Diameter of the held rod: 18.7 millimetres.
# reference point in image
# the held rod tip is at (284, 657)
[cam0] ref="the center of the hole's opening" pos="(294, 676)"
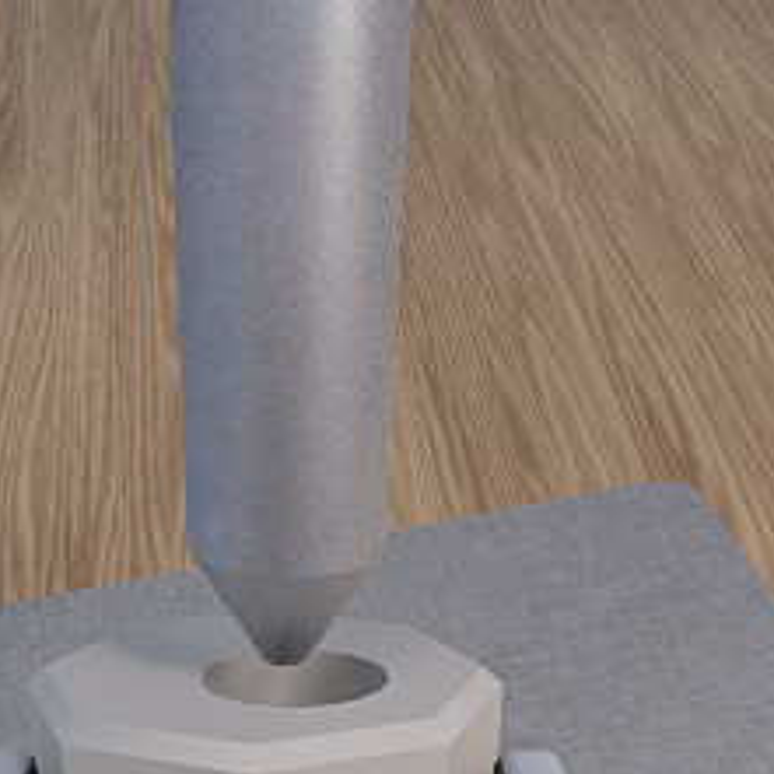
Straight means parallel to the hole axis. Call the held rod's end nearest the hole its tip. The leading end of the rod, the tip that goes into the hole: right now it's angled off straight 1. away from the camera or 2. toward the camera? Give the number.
1
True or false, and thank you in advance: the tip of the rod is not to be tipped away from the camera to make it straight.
True
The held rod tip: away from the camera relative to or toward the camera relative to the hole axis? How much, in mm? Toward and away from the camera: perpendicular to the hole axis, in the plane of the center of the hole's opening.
Toward, 1.9 mm
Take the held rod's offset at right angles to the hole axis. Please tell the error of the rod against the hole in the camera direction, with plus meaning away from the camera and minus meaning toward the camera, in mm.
-1.9 mm
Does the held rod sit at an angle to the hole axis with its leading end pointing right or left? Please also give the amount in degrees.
Left, 1.3°
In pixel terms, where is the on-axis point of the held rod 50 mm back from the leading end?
(289, 53)
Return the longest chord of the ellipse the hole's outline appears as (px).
188 px
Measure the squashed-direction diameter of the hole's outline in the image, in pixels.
57 px
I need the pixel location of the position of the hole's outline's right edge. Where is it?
(388, 675)
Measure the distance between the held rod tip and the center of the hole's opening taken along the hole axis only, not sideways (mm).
2.6 mm
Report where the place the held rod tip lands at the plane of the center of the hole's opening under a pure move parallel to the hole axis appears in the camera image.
(285, 682)
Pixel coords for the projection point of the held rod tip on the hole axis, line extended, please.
(294, 652)
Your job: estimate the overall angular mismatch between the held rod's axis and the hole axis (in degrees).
5.2°
